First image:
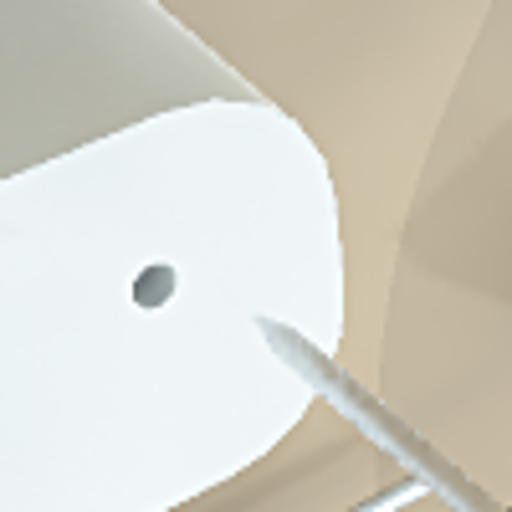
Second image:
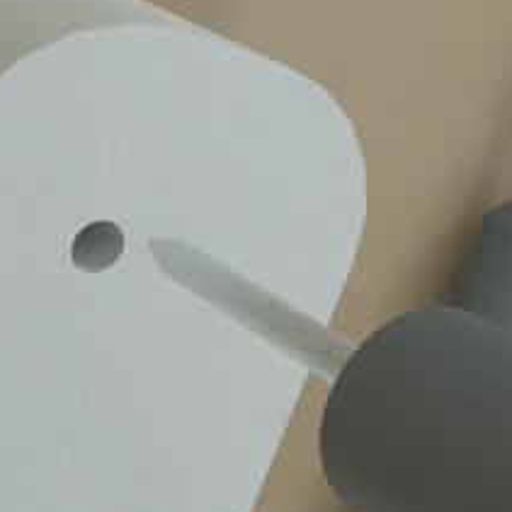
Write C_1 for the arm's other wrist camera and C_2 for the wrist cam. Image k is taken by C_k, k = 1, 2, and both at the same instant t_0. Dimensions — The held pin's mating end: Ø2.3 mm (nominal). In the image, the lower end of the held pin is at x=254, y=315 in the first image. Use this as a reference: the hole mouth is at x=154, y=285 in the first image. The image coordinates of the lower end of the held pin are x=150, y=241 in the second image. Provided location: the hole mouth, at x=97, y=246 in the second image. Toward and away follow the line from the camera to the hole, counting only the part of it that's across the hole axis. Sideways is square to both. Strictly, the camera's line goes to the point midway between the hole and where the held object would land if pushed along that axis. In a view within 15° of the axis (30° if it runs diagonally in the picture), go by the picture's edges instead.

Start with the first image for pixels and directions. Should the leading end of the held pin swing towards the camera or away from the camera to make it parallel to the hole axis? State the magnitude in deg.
Towards, 1°
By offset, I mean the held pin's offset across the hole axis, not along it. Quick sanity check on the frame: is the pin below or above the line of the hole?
Above
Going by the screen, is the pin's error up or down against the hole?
The error is up on the screen.
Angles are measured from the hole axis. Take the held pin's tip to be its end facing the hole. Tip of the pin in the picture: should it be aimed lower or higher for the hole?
higher
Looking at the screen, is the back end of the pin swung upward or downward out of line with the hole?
upward
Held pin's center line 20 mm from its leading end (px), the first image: x=440, y=476
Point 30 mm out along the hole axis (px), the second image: x=345, y=419
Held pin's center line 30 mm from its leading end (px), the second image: x=419, y=412
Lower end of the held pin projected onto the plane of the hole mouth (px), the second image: x=91, y=202
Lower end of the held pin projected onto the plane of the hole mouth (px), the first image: x=184, y=250
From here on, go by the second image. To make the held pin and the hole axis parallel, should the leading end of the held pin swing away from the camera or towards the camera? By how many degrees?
Towards, 2°
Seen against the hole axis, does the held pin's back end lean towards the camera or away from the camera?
Towards
